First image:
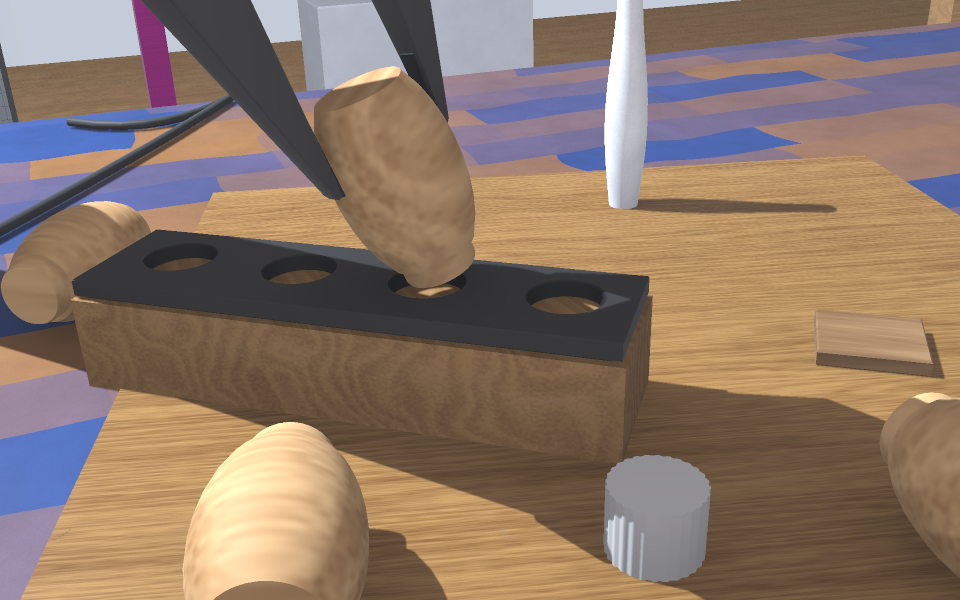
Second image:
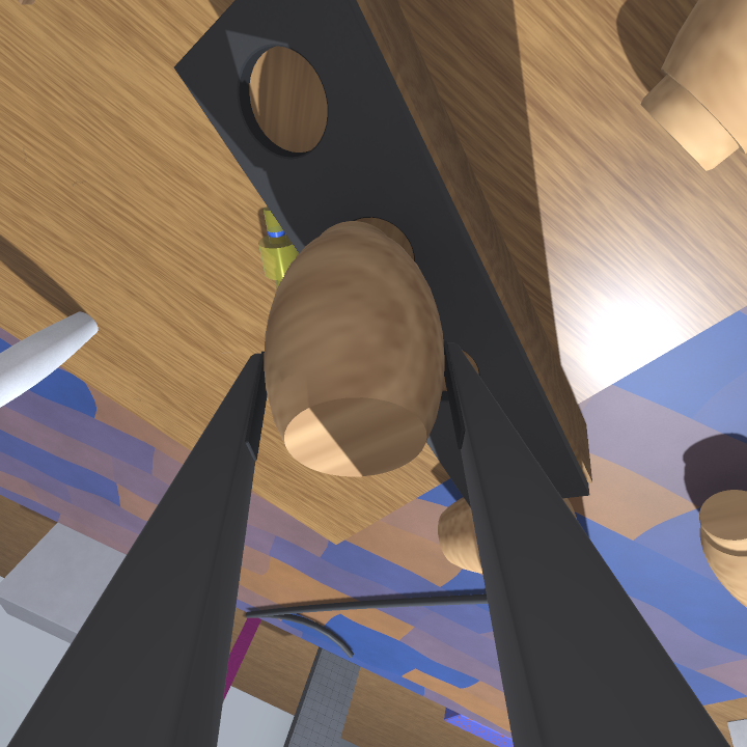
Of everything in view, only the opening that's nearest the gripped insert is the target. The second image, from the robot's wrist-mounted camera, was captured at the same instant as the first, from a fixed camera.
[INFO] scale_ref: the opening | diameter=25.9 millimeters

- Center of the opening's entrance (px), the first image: (427, 281)
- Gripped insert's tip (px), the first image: (441, 267)
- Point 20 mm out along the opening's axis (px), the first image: (424, 226)
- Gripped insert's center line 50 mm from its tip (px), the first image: (380, 137)
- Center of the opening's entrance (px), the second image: (373, 259)
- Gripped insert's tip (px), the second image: (353, 257)
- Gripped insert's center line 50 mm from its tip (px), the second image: (355, 380)
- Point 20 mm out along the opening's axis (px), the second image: (353, 288)
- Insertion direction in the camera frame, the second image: [0.29, -0.60, 0.74]
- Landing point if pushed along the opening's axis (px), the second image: (358, 251)
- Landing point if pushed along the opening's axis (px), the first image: (442, 279)
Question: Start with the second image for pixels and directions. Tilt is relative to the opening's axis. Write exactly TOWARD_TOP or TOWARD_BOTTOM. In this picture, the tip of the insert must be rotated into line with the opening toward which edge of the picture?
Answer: TOWARD_BOTTOM
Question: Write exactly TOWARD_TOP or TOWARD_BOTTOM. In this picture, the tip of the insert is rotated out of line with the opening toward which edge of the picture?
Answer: TOWARD_TOP
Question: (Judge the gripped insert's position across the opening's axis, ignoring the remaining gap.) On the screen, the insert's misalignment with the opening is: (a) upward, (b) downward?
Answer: (a) upward
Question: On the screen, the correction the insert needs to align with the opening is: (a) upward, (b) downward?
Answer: (b) downward
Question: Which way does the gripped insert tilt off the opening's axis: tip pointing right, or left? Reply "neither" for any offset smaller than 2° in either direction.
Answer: Left
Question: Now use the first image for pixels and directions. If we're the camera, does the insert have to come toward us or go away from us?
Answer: toward us
